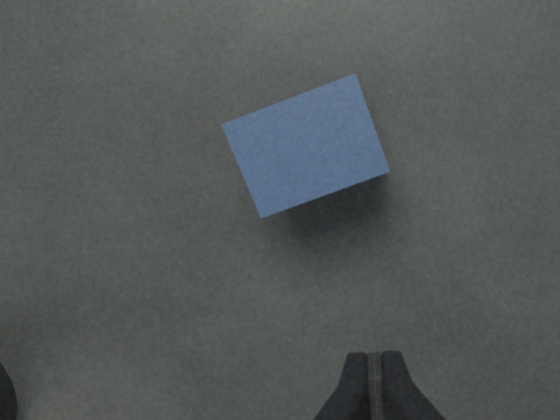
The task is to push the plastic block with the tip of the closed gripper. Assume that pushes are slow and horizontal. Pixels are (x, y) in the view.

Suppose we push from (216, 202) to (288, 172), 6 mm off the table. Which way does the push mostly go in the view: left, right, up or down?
right

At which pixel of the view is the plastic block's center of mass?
(311, 143)

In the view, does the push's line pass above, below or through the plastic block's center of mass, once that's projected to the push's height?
Below it

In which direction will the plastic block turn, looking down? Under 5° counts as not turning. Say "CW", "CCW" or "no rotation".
CCW
